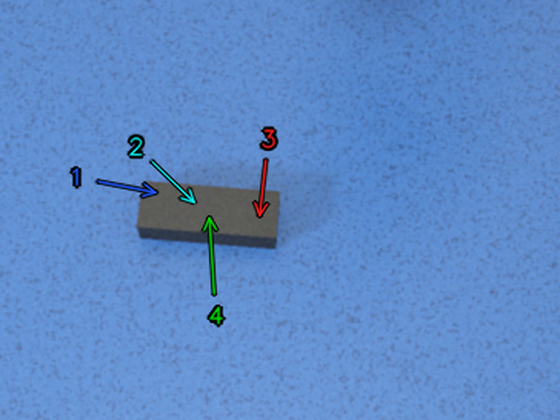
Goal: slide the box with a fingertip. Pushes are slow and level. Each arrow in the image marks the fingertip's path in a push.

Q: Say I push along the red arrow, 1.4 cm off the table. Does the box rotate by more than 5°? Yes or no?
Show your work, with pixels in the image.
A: The push goes from (265, 160) to (259, 215).
In the image, it goes mostly down.
The center of mass is at (209, 215).
The push's line passes right of the center of mass.
Pushing down, right of the center of mass, turns it clockwise.
Answer: Yes
